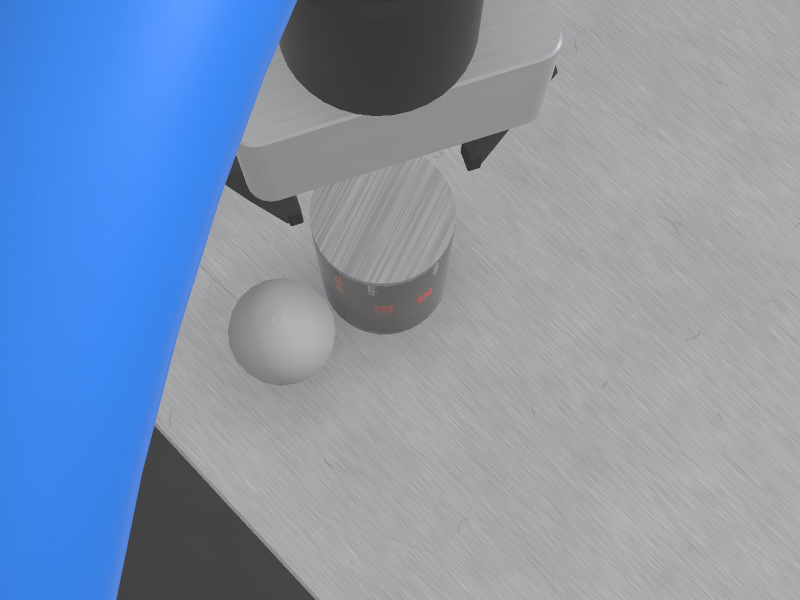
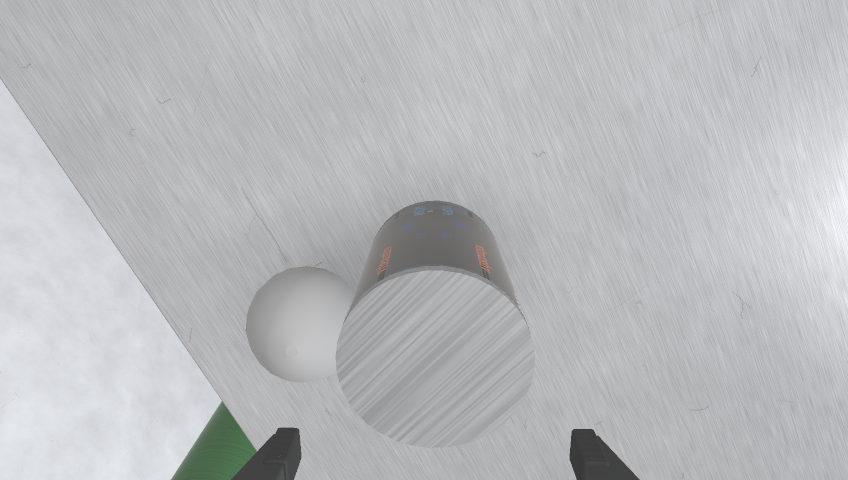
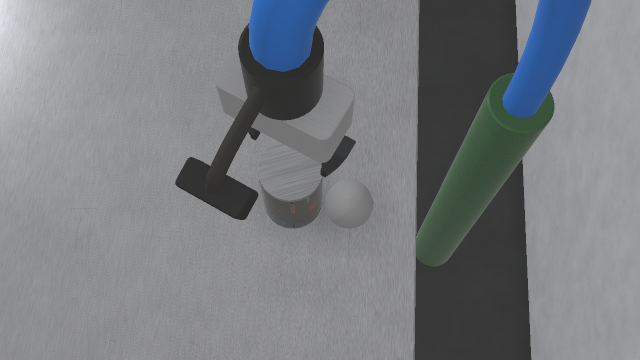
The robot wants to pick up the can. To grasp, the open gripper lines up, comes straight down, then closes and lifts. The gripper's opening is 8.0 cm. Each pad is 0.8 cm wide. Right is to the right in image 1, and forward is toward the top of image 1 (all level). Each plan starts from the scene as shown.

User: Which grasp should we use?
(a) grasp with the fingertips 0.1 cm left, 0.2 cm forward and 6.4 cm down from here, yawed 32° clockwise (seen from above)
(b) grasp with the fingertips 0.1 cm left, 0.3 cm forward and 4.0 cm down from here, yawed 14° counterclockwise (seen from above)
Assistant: (a)
